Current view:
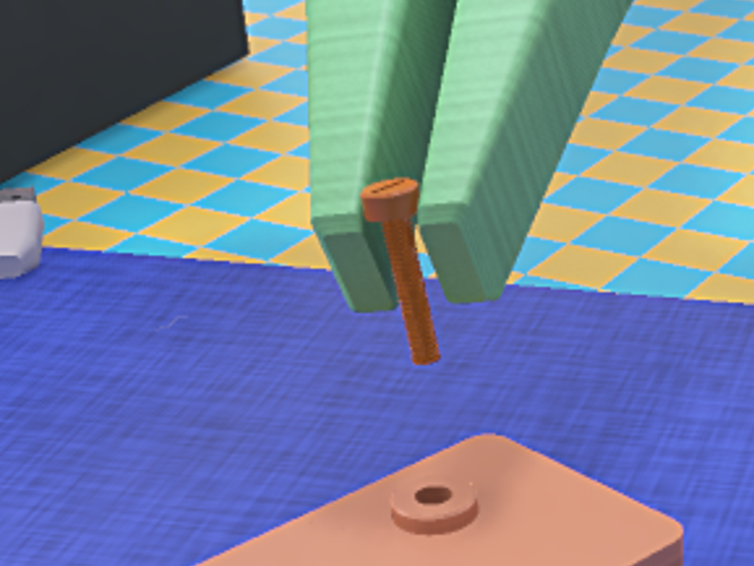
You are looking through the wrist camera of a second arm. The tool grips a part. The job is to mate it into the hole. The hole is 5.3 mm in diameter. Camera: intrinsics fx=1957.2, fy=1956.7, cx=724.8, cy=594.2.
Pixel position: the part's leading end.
(426, 360)
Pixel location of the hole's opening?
(433, 495)
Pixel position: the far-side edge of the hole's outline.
(432, 486)
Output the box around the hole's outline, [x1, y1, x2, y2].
[414, 485, 452, 505]
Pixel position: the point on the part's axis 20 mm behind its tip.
(395, 216)
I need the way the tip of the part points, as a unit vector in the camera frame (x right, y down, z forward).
[0.14, 0.88, 0.46]
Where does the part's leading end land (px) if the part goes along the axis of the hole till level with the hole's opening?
(439, 481)
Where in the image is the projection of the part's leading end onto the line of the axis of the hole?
(420, 373)
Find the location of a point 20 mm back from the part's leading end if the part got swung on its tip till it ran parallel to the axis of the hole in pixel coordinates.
(412, 220)
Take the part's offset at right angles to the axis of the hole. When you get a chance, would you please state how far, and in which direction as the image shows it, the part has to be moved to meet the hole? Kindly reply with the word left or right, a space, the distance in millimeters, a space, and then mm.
left 1 mm
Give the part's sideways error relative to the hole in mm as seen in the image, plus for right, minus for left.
+1 mm
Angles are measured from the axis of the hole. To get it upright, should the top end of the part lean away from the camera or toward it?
toward
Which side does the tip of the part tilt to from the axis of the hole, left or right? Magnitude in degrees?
Right, 6°
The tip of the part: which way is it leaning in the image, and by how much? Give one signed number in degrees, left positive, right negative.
-6°
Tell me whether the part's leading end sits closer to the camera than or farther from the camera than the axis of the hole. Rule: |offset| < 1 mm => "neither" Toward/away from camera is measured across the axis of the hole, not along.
Farther
